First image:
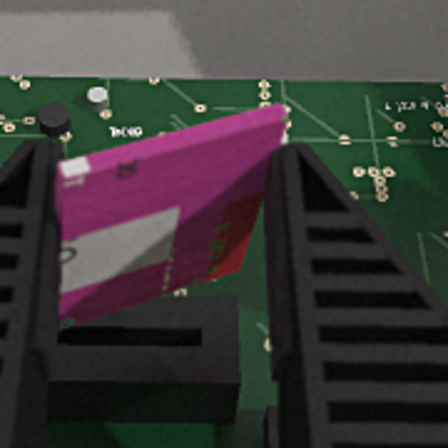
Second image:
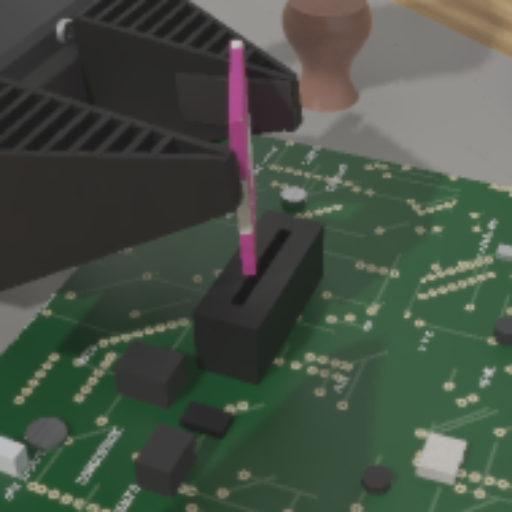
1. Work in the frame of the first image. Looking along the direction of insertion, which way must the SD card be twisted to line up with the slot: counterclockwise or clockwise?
clockwise

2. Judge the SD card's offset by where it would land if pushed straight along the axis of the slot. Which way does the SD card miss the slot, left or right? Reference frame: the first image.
right

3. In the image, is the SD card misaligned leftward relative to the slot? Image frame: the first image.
No

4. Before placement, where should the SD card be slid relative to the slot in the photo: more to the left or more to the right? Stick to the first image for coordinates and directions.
It should be slid more to the left.

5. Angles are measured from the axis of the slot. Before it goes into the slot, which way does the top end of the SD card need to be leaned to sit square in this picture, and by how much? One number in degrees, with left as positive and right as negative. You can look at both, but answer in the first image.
5°

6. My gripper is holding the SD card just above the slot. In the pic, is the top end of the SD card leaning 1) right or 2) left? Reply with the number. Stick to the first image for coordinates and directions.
1

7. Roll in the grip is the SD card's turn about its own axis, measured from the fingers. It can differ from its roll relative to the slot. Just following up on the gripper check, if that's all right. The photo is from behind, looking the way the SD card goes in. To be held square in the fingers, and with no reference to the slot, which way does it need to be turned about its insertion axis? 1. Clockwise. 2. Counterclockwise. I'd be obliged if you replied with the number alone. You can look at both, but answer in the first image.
1

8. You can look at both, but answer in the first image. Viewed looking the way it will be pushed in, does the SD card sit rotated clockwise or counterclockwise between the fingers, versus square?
counterclockwise
